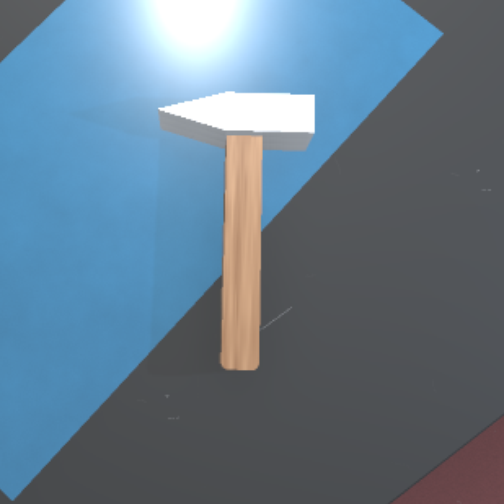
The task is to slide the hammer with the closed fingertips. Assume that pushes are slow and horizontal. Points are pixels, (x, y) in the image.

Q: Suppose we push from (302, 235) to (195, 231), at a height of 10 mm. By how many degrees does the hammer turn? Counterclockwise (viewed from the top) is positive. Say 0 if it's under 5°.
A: -34
